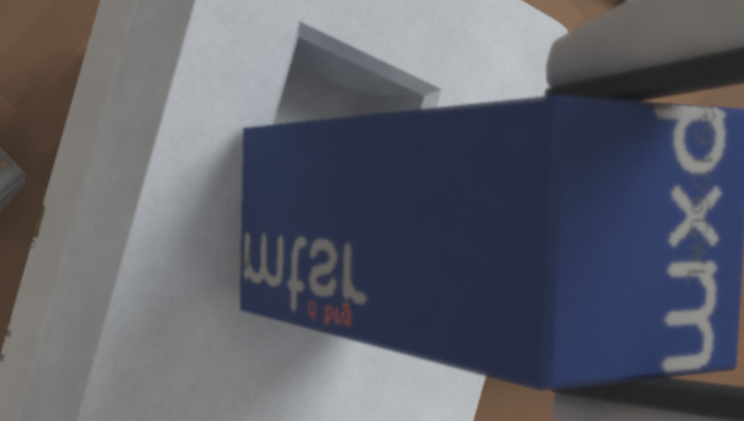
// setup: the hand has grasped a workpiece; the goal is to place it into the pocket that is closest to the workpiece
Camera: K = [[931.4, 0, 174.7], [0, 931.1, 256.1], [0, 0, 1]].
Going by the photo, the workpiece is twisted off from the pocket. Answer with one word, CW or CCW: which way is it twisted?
CCW
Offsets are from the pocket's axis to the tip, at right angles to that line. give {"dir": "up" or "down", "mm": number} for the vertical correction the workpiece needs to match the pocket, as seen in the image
{"dir": "up", "mm": 12}
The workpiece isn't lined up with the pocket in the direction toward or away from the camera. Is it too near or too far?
Too near
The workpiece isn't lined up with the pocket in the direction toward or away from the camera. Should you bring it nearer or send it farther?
Farther
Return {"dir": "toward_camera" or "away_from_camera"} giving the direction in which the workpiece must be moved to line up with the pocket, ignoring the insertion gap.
{"dir": "away_from_camera"}
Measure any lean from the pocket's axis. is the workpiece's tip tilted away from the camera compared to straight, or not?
yes
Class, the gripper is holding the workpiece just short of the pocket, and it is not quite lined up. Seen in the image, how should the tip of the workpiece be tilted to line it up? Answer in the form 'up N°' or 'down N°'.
up 3°
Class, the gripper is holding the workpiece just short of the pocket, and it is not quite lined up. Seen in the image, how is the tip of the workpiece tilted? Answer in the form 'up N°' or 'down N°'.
down 3°
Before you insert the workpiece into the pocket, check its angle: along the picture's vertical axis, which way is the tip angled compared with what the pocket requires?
Down
